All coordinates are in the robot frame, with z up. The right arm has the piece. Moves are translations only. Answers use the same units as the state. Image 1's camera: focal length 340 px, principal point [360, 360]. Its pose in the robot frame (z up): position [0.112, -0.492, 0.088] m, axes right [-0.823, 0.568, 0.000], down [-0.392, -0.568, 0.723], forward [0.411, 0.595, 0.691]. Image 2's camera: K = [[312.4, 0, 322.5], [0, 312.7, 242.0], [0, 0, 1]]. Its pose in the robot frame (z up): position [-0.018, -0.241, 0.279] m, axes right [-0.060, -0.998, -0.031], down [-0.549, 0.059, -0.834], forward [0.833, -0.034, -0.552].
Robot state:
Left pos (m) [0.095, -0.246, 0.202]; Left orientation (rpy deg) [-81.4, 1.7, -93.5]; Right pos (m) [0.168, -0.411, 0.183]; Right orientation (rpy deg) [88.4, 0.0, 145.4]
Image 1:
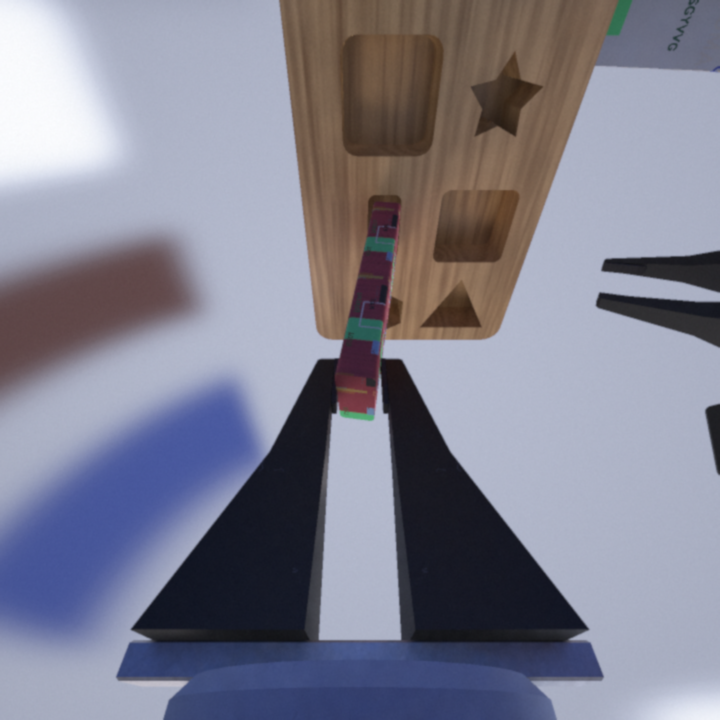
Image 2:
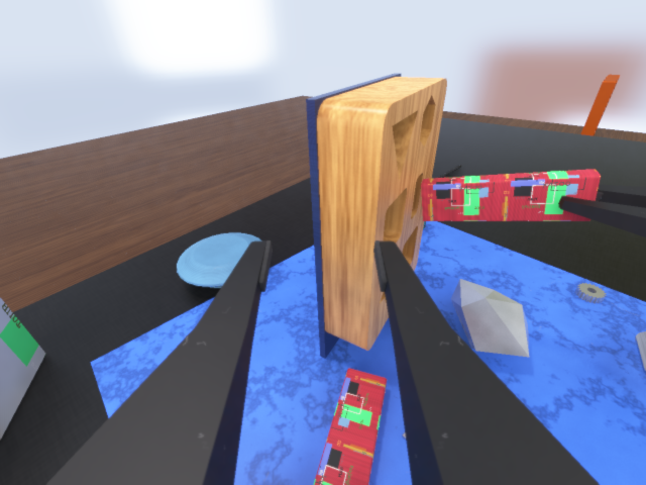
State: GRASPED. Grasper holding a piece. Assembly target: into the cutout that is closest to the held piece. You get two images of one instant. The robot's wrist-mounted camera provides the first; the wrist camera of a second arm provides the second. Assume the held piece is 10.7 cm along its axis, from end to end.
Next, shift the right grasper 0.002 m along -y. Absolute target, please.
[0.168, -0.413, 0.183]
